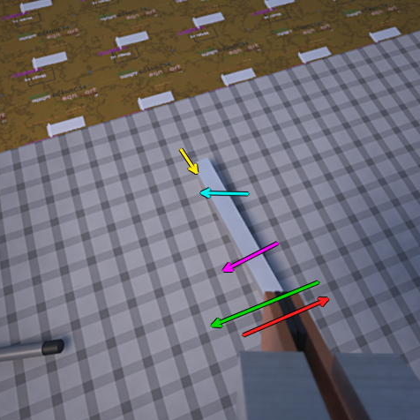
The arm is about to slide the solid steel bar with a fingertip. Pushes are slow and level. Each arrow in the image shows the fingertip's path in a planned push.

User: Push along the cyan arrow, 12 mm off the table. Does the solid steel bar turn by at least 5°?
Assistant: Yes
